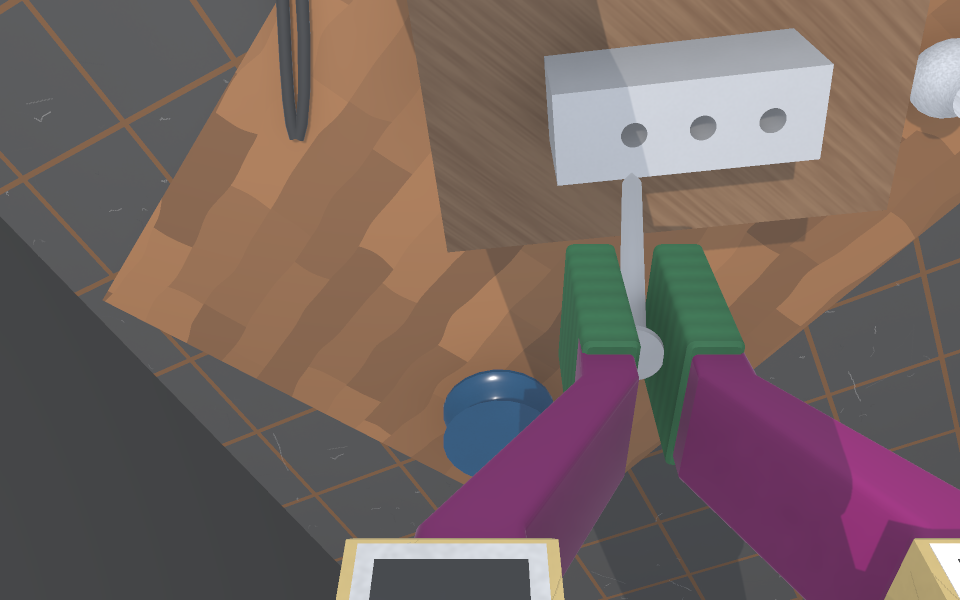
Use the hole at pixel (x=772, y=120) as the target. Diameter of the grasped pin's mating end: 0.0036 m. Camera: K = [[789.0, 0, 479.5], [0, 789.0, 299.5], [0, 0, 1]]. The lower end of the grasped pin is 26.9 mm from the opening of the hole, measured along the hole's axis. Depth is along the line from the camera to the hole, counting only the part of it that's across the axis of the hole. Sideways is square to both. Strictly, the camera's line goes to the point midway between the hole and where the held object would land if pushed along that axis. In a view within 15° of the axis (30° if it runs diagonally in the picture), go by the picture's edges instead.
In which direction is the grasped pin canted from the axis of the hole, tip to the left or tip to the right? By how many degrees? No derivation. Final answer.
6 degrees right
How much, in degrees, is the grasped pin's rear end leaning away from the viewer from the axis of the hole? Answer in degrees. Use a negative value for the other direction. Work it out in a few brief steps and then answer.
Tip at [631, 173]
30 mm back along its center line: [632, 247]
If it were straight, that would be at [661, 258]
The difference has a component of 22.1 px toward the viewer
At about 5.33 px/mm, that's 22.1 / 5.33 = 4.1 mm
Its rear end leans asin(4.1 / 30) = 8° that way, so its tip points away from the viewer
Final answer: -8
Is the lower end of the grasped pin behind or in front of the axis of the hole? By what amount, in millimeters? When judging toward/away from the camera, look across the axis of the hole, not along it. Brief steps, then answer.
Tip at [631, 173], hole at [772, 120]
Gap along the axis ≈ 26.9 mm
Pushed straight in, it lands at [612, 119]
Its miss has a component of 83.5 px toward the viewer
Scale that way ≈ 4.12 px/mm
Offset = 83.5 / 4.12 = 20.3 mm
Final answer: 20.3 mm in front
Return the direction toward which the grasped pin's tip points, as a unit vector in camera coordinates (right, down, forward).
[0.16, -0.52, 0.84]
